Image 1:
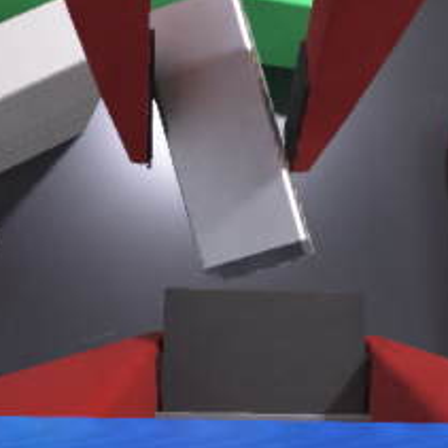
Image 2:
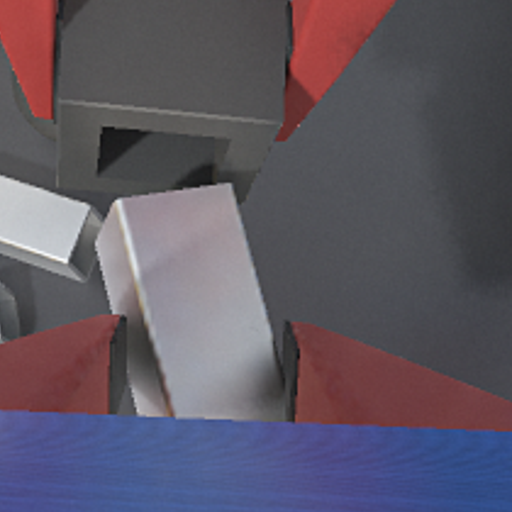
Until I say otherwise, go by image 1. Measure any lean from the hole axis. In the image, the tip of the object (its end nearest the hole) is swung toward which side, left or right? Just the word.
right
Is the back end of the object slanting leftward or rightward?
It slants leftward.
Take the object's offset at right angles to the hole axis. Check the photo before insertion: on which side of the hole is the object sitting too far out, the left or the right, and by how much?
The left, 0.9 mm
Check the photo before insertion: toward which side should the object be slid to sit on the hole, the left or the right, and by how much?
The right, 0.9 mm
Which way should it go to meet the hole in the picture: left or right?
Right
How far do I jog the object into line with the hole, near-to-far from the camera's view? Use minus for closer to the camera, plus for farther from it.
-3.1 mm
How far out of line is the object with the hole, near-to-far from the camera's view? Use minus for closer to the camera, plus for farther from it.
+3.1 mm
